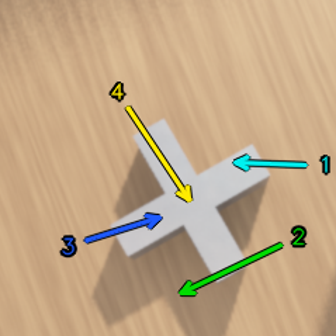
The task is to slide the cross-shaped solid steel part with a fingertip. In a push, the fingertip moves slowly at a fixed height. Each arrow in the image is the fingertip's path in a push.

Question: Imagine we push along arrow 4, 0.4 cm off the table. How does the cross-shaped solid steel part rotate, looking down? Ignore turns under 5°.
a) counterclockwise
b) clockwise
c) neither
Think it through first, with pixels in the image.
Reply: The push goes from (128, 108) to (189, 199).
In the image, it goes mostly down.
The center of mass is at (191, 203).
The push's line passes through the center of mass.
Pushing down, through the center of mass, slides it with almost no turn.
Answer: c
